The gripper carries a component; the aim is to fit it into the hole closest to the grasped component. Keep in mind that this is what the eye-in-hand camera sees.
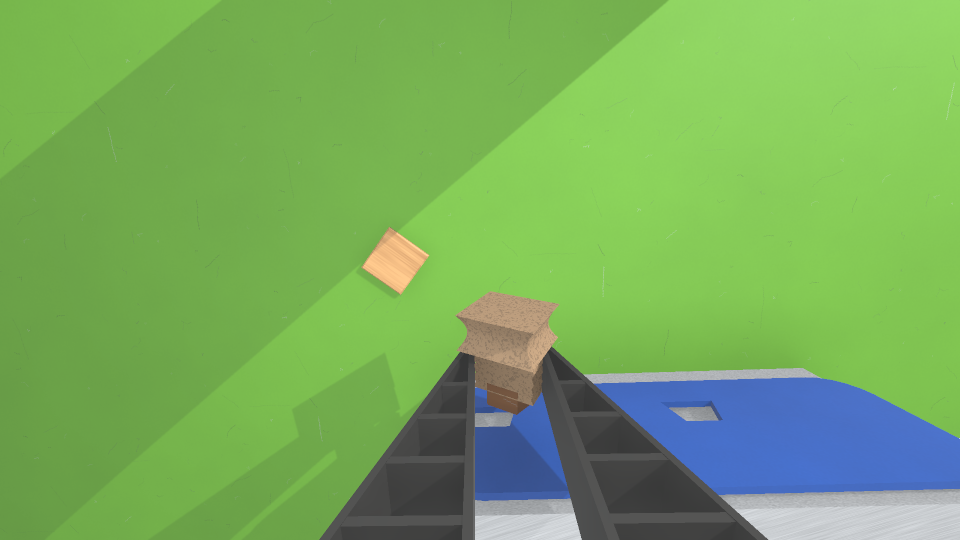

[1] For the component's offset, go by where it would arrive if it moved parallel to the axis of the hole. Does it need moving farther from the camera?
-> Yes.
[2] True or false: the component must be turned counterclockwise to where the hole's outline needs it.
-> True
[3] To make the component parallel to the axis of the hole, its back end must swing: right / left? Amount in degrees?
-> 1° left
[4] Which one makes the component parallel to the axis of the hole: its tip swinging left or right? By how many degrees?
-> 1° right
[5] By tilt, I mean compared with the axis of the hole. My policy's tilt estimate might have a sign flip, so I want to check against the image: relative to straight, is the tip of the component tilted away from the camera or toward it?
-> The tip is tilted away from the camera.
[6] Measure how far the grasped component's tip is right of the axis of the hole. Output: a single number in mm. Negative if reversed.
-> 6.4
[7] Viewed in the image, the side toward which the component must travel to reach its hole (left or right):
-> Left
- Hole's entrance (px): (491, 416)
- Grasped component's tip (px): (508, 401)
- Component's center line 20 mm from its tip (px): (508, 352)
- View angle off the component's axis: 53°
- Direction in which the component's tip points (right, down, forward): [0.02, 0.96, 0.29]
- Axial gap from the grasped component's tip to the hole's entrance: 10.5 mm
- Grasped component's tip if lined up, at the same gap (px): (490, 391)
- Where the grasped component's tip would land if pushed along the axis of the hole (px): (508, 427)
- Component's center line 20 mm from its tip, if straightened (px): (507, 350)
